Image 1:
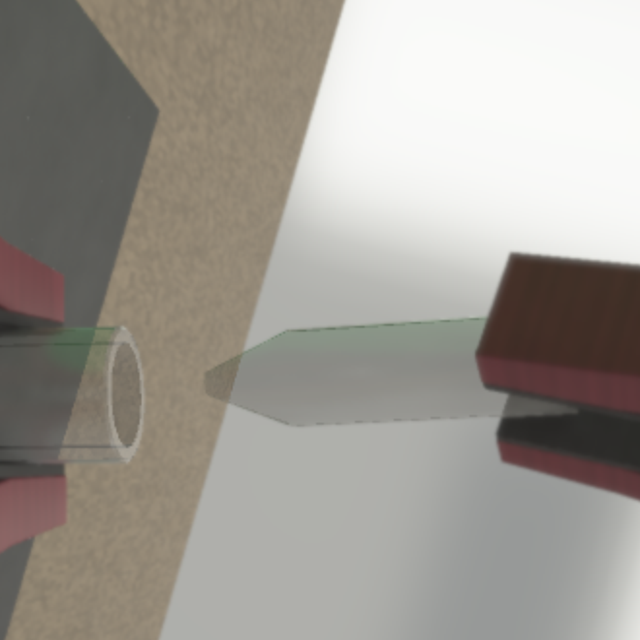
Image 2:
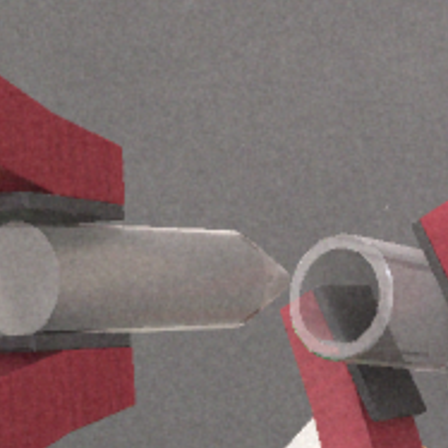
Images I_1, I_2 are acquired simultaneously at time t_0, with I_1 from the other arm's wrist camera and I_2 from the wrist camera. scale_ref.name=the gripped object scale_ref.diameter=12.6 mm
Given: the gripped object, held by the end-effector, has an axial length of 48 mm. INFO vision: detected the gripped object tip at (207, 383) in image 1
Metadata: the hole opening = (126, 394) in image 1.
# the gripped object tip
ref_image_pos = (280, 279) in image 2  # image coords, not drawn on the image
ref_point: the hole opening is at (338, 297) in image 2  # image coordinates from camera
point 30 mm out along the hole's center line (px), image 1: (355, 390)
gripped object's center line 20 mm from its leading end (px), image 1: (356, 374)
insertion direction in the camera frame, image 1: [-0.99, 0.01, 0.13]
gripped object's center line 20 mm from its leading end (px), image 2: (182, 279)
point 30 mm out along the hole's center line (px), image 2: (196, 274)
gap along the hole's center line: 10.3 mm
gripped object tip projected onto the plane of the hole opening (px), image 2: (325, 287)
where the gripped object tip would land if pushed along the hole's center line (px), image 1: (131, 385)
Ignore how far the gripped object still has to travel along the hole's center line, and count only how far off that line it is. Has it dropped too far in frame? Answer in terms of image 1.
No
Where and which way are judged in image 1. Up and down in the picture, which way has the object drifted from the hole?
Up
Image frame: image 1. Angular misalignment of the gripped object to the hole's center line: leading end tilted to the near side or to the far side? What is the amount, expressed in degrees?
far side, 5.5 degrees
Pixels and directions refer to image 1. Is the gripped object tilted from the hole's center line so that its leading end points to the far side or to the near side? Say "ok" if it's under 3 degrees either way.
far side
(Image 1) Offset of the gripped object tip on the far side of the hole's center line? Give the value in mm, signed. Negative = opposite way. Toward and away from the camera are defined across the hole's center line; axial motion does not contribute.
2.4
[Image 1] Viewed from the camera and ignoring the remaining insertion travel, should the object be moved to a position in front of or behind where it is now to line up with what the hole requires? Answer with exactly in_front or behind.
in_front
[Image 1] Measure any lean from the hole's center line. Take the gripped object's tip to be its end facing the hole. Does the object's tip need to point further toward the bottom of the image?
No
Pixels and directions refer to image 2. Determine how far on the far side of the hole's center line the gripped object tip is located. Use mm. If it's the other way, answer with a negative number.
2.5
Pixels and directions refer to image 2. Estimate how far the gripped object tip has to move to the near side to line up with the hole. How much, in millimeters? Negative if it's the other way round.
2.5
